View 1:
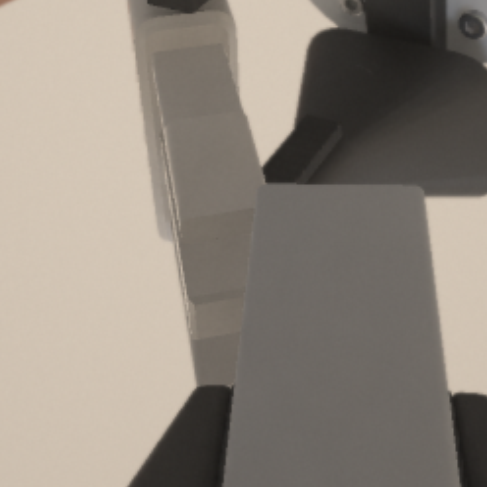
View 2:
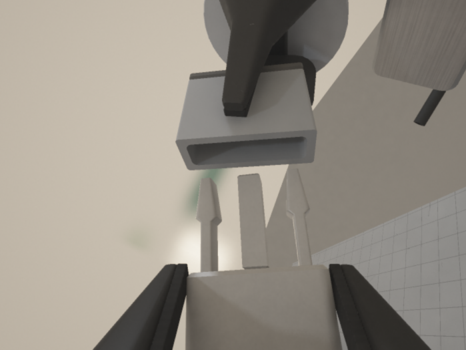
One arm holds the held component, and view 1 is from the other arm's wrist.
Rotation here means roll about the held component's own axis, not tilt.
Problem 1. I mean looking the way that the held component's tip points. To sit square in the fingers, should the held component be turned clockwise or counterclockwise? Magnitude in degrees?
clockwise, 6 deg
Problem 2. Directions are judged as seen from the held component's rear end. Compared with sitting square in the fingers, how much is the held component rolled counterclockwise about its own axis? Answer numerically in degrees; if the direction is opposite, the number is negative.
6
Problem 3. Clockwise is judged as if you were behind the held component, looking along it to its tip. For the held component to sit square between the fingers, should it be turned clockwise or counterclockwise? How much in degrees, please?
clockwise, 6 deg
